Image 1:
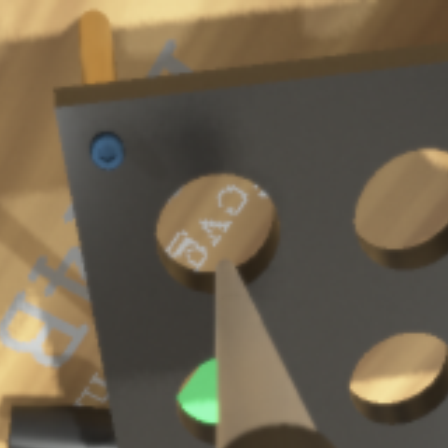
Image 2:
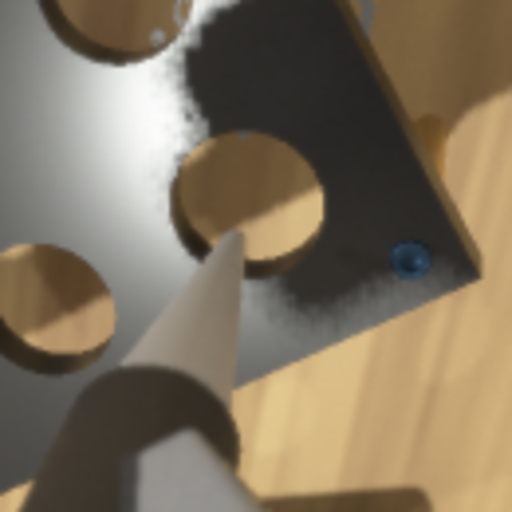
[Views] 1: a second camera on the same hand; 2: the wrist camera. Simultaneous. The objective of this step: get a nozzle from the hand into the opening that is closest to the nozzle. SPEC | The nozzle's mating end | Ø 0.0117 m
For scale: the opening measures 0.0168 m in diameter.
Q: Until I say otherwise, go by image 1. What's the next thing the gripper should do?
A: It's lined up and straight, so push it straight in.
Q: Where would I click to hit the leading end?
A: (225, 267)
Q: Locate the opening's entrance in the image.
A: (218, 236)
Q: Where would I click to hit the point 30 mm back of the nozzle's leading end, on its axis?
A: (257, 407)
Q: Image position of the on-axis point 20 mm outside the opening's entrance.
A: (237, 317)
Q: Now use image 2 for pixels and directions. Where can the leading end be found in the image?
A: (235, 240)
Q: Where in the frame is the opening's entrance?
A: (245, 208)
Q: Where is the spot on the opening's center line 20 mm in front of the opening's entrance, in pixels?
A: (214, 283)
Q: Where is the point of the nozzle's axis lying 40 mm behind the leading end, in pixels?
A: (158, 428)
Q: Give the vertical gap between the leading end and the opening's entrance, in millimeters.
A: 8.6 mm
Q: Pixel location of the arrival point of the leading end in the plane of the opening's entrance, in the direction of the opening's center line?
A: (247, 209)
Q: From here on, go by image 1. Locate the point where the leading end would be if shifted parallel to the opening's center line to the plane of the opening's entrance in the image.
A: (217, 234)
